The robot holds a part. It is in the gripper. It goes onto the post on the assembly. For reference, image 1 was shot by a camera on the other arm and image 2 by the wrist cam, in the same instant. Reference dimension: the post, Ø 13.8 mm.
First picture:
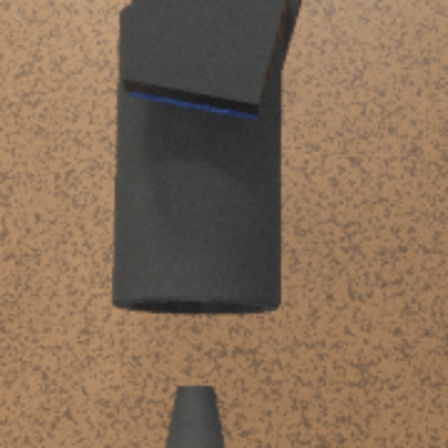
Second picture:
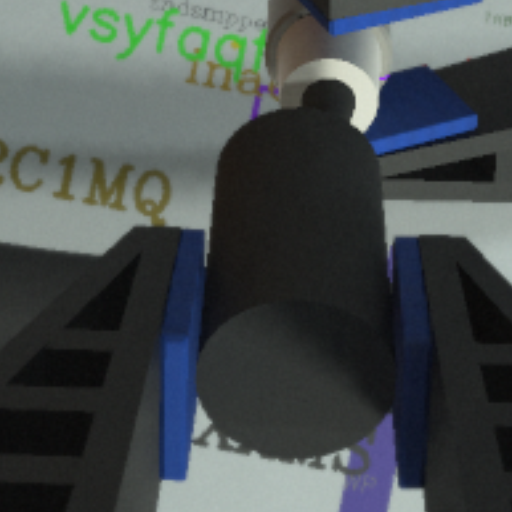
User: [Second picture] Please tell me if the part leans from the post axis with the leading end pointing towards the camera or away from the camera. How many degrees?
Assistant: 0°
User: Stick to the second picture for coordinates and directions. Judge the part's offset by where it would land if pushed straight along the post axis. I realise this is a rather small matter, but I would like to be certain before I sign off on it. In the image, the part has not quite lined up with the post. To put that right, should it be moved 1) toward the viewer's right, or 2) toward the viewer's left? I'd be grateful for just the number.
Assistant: 1
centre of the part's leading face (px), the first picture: (195, 308)
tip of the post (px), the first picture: (195, 386)
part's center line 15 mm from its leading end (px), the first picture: (198, 177)
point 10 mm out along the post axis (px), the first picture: (197, 295)
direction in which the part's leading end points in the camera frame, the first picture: [-0.02, 0.99, -0.17]
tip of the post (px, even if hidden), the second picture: (328, 134)
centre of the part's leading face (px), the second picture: (298, 177)
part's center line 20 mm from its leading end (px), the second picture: (297, 287)
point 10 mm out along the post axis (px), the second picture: (328, 181)
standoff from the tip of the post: 9.0 mm
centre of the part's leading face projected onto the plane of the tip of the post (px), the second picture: (299, 134)
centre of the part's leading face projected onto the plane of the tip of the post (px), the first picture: (194, 388)
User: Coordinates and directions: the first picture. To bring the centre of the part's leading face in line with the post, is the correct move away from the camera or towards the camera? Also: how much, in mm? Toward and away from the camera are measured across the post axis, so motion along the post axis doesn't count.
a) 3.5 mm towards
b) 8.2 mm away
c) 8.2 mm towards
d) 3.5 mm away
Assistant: a
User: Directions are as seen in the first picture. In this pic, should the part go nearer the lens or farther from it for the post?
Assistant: Nearer
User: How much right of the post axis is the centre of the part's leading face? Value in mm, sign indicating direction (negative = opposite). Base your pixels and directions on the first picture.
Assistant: -0.1
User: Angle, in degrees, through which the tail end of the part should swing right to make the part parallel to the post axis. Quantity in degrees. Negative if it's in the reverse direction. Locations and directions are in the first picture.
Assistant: 0
